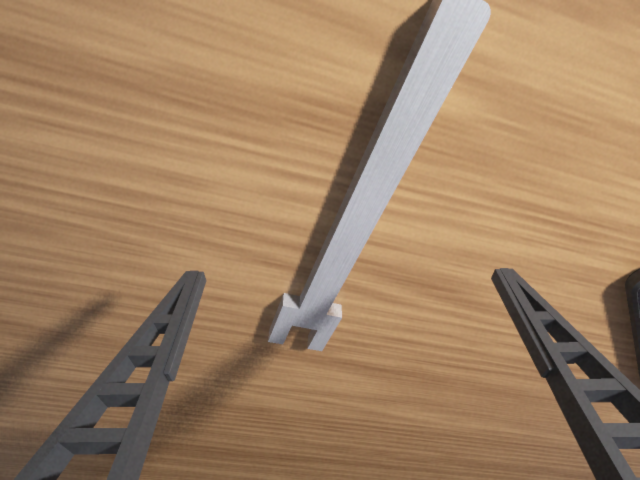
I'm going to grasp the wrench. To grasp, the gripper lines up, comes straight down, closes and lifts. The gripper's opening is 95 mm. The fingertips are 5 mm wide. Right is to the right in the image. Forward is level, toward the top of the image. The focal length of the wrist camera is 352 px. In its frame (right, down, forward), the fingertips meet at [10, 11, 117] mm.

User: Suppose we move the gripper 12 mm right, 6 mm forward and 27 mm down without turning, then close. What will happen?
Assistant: The fingers miss it, and close on air.
